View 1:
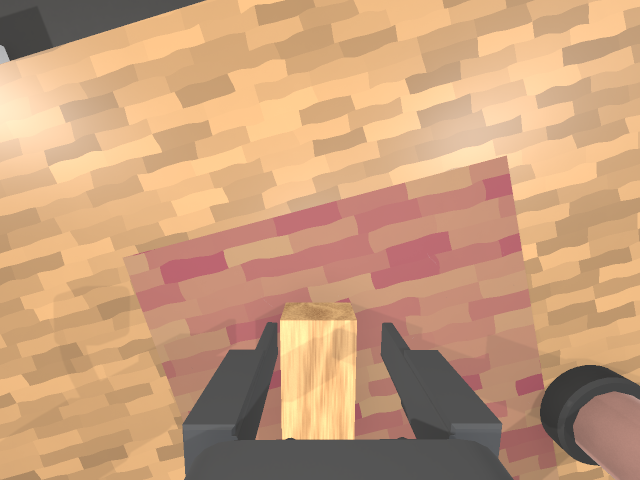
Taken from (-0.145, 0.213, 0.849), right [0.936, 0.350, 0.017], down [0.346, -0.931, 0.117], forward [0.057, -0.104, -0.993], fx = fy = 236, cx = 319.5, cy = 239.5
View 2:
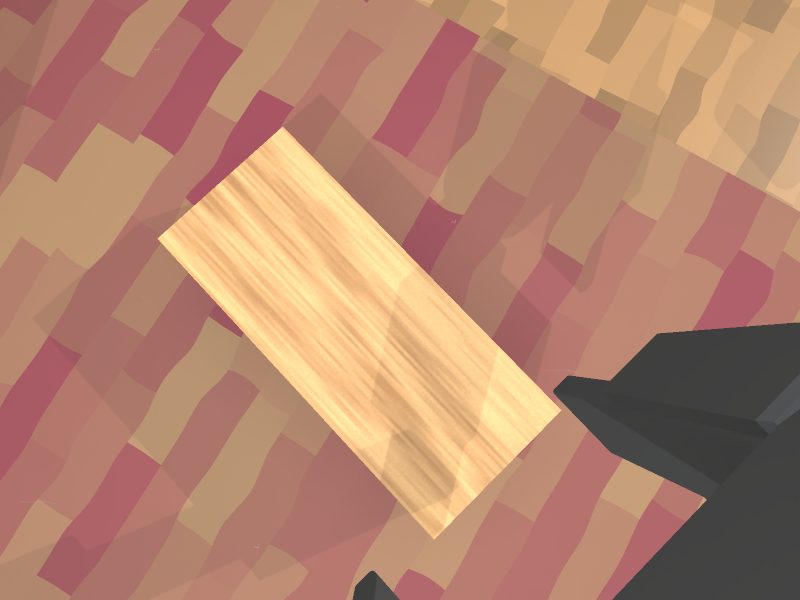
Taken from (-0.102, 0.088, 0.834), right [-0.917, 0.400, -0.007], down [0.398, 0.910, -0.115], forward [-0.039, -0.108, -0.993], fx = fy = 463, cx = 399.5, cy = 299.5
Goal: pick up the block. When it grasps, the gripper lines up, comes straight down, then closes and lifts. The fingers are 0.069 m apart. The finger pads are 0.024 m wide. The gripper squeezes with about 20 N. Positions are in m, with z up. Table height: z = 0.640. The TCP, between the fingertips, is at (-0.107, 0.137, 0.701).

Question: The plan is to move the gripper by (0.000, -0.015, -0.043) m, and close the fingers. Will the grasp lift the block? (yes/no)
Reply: yes
